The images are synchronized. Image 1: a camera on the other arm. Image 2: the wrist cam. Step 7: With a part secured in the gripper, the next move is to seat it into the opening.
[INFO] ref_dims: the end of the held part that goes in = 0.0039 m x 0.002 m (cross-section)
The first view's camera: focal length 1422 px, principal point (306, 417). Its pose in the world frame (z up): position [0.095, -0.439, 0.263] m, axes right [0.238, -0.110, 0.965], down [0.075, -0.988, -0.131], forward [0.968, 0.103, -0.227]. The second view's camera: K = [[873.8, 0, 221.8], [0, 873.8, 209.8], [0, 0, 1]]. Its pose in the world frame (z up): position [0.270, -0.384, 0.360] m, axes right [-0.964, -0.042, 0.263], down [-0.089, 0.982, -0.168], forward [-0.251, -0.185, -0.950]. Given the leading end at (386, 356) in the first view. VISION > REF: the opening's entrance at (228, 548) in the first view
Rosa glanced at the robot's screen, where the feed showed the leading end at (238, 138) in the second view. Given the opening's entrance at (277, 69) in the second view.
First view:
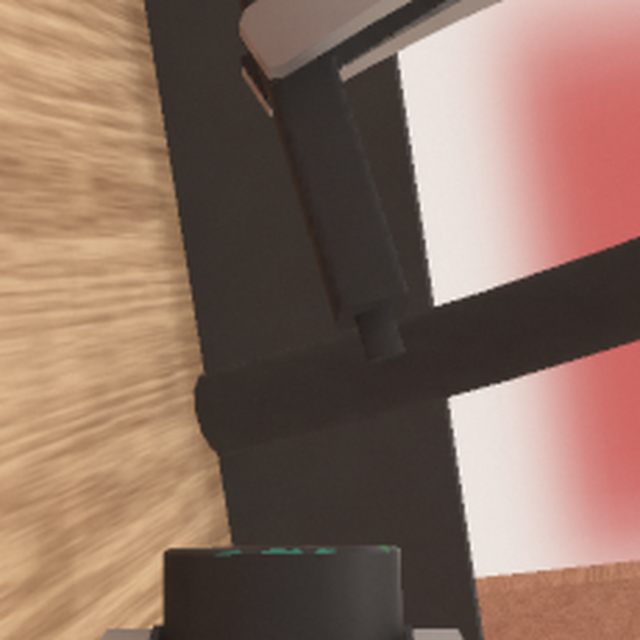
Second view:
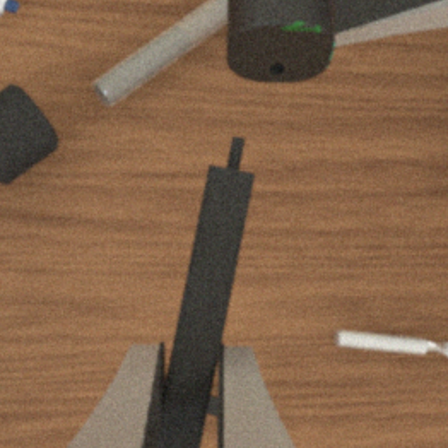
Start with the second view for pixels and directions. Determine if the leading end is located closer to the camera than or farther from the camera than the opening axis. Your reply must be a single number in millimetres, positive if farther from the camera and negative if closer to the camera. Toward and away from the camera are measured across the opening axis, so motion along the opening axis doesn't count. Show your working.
The second view: leading end at (238, 138), opening at (277, 69)
The first view: leading end at (386, 356), opening at (228, 548)
Let g be the gap along the axis, d the offset away from the second view's camera, and s the offset to the right in the second view
s ≈ -6.1 mm
In the second view it looks 10.1 mm out along the axis: 0.9 g + 0.43 d + 0.01 s = 10.1
In the first view it looks 16.2 mm across the axis (right is positive): -1.0 d + 0.01 s = 16.2
Solving: g = 19.1 mm, d = -16.3 mm
=> -16.3

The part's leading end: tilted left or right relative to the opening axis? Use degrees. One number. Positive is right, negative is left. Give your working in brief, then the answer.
Leading end at (238, 138)
30 mm back along its center line: (198, 336)
If it were straight, that would be at (236, 340)
The difference has a component of 40.2 px left
At about 6.96 px/mm, that's 40.2 / 6.96 = 5.8 mm
Its rear end leans asin(5.8 / 30) = 11° that way, so its leading end points right
=> +11

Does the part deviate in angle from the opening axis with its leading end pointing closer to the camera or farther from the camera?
closer
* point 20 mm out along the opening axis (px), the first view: (226, 338)
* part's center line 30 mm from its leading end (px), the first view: (306, 97)
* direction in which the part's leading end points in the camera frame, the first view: [0.27, 0.93, -0.25]
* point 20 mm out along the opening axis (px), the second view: (277, 179)
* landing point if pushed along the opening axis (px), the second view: (240, 23)
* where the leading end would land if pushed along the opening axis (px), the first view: (390, 545)

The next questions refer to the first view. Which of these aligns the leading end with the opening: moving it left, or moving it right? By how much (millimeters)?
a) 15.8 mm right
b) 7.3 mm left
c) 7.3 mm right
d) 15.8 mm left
d
